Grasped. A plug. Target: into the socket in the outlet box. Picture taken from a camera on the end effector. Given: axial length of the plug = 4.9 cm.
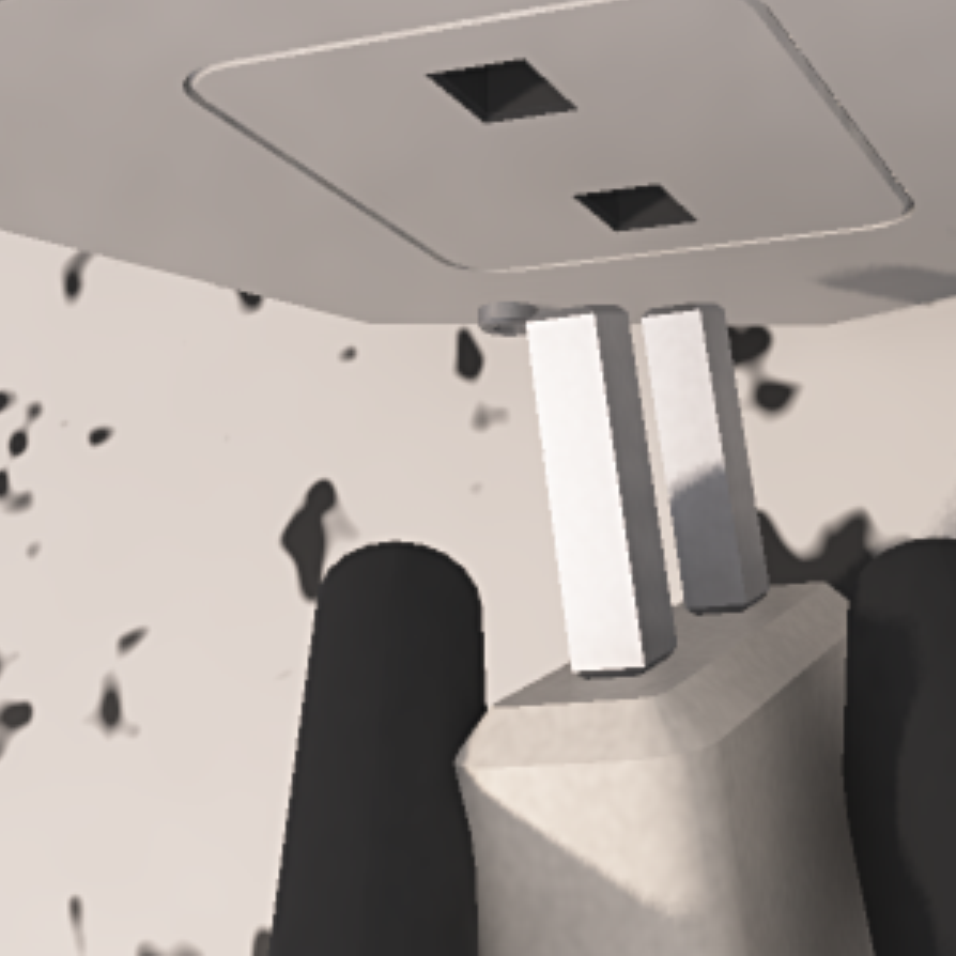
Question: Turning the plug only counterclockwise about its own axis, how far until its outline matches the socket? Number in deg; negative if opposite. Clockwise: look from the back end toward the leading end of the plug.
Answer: 1

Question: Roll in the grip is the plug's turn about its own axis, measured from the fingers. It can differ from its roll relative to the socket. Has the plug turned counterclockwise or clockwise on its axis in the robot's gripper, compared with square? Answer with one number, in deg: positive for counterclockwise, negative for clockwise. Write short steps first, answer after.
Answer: Across its leading end, its midline runs from x=603, y=311 to x=664, y=302
Square in the fingers, that would run from x=601, y=310 to x=666, y=302
So it's rolled about 20° counterclockwise
So: 20

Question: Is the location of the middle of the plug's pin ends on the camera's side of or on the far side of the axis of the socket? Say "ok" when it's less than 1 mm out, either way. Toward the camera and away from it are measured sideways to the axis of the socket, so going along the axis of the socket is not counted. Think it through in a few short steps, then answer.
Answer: Leading end at x=633, y=306, socket at x=574, y=154
Gap along the axis ≈ 7.2 mm
Pushed straight in, it lands at x=629, y=195
Its miss has a component of 40.8 px away from the camera
Scale that way ≈ 5.38 px/mm
Offset = 40.8 / 5.38 = 7.6 mm
So: far side

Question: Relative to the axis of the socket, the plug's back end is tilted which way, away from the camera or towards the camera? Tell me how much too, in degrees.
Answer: 14° away

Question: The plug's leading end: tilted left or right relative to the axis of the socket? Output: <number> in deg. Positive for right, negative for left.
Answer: -7

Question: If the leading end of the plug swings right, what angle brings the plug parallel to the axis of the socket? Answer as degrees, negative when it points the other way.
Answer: 7

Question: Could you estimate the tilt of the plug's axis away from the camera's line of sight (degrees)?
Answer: 88

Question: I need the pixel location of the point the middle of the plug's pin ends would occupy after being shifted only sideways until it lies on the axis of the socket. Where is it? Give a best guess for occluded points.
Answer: x=577, y=271
